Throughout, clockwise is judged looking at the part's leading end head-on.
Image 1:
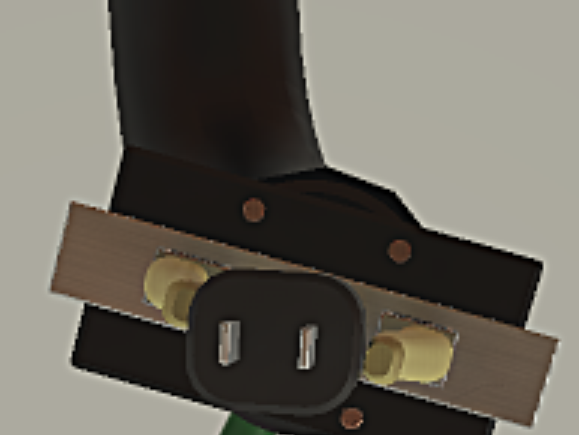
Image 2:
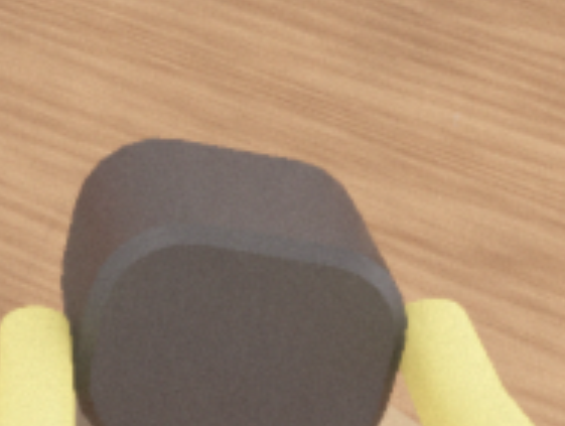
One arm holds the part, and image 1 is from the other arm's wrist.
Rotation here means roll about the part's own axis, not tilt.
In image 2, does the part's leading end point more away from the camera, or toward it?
away
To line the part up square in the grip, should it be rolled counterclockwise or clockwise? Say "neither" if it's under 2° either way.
clockwise
